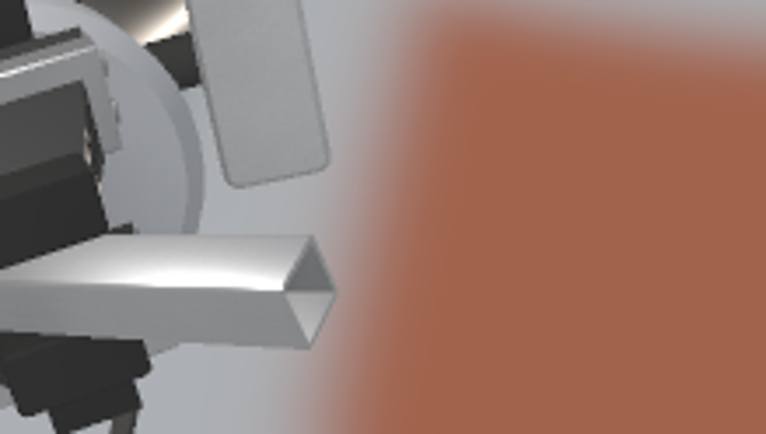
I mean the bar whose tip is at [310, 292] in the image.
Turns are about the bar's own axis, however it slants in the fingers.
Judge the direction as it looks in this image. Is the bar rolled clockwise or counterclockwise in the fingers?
counterclockwise

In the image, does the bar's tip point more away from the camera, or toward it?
toward
